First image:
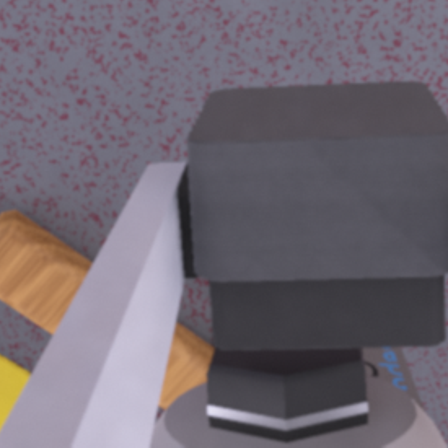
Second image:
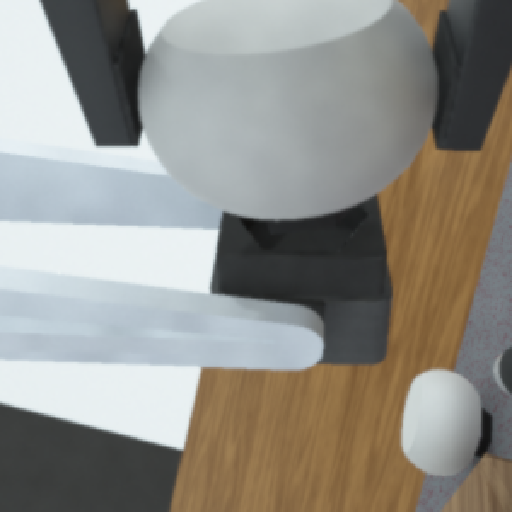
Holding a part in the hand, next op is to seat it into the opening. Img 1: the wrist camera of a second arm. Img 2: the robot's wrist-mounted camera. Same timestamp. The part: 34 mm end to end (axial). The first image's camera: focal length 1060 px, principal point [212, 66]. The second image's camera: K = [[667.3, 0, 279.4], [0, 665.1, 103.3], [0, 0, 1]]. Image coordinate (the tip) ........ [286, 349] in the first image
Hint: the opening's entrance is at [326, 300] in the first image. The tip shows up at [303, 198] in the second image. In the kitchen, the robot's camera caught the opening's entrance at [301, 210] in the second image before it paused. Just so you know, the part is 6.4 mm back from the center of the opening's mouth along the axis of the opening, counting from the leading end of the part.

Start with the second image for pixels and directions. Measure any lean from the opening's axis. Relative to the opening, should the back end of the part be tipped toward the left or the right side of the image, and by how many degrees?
Toward the right side, 8 degrees
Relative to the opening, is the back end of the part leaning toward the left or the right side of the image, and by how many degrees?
Toward the left side, 8 degrees
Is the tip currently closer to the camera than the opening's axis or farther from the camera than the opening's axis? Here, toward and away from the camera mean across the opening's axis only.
closer
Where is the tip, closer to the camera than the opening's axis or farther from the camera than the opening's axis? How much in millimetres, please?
closer, 5.2 mm
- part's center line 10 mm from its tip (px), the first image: [290, 429]
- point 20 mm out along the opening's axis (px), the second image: [302, 115]
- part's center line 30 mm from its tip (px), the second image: [279, 38]
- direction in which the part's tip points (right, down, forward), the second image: [0.14, 0.88, 0.45]
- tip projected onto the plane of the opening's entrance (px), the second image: [302, 228]
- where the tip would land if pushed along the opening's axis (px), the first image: [283, 300]
